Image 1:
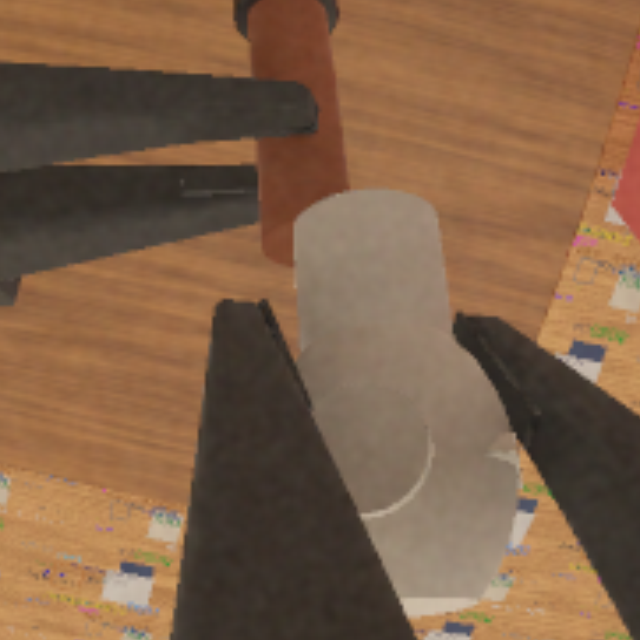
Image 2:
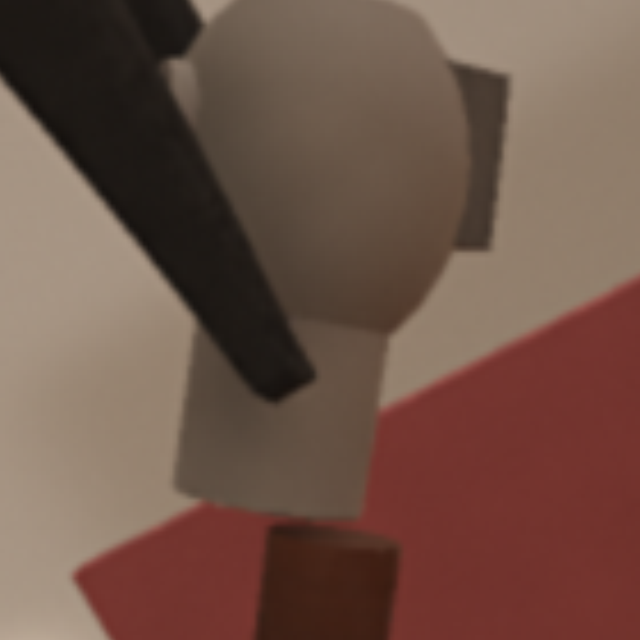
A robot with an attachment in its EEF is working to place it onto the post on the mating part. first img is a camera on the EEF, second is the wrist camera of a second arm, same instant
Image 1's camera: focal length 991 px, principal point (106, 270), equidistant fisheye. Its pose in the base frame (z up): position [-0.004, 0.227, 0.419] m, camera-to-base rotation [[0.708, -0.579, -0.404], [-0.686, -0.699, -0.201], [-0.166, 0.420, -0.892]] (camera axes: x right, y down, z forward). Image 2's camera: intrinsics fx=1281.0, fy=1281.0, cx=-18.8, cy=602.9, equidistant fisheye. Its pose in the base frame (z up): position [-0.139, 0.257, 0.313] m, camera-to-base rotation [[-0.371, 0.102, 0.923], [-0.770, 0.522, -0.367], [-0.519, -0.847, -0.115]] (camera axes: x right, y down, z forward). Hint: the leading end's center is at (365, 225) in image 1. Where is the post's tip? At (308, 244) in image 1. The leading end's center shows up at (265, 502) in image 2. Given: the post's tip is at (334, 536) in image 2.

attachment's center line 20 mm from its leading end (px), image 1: (378, 359)
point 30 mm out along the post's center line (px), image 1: (321, 438)
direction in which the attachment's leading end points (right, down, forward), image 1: [0.03, -0.89, 0.45]
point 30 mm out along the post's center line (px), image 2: (366, 235)
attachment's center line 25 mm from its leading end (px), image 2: (300, 267)
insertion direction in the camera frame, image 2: [-0.08, 0.97, 0.22]
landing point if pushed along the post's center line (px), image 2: (264, 517)
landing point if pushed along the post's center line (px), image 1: (363, 215)

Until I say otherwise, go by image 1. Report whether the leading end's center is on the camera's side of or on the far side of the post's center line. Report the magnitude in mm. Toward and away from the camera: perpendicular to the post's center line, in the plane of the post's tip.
6.4 mm to the camera's side

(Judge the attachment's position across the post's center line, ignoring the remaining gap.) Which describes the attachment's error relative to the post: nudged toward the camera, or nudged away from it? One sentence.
It's nudged toward the camera.

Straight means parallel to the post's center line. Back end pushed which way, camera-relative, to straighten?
Toward the camera.

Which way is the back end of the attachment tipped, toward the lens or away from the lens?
Away from the lens
